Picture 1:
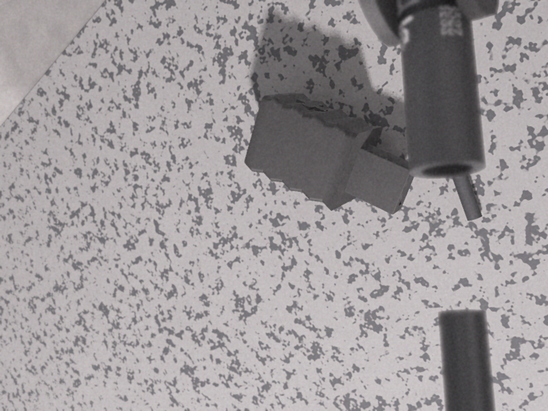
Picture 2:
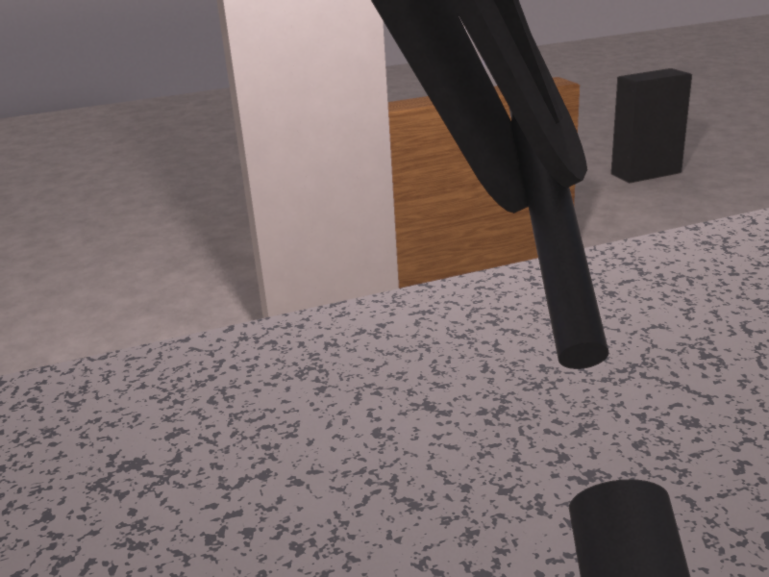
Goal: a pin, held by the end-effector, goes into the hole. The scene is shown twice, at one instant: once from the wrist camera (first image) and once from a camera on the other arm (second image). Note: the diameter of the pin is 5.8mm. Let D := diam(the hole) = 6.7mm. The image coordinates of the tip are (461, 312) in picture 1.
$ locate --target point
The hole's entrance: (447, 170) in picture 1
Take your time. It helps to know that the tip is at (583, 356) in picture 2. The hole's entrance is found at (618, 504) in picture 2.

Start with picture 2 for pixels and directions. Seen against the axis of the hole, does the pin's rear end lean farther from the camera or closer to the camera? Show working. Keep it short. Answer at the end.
Tip at (583, 356)
30 mm back along its center line: (542, 170)
If it were straight, that would be at (547, 187)
The difference has a component of 19.0 px closer to the camera
At about 5.5 px/mm, that's 19.0 / 5.5 = 3.5 mm
Its rear end leans asin(3.5 / 30) = 7° that way, so its tip points farther from the camera
Answer: closer

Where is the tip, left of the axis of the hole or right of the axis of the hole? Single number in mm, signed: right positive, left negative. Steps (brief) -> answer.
Tip at (583, 356), hole at (618, 504)
Gap along the axis ≈ 18.7 mm
Pushed straight in, it lands at (614, 504)
Its miss has a component of 3.7 px left
Scale that way ≈ 10.35 px/mm
Offset = 3.7 / 10.35 = 0.4 mm
Answer: -0.4
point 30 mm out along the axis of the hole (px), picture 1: (466, 405)
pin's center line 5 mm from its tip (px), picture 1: (465, 352)
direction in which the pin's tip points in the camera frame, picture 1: [0.01, -0.96, 0.29]
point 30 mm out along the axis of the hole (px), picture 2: (571, 284)
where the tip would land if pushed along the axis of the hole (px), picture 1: (449, 169)

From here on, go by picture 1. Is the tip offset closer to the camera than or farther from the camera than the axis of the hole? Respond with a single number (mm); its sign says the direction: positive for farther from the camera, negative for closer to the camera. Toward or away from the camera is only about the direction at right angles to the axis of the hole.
-0.1
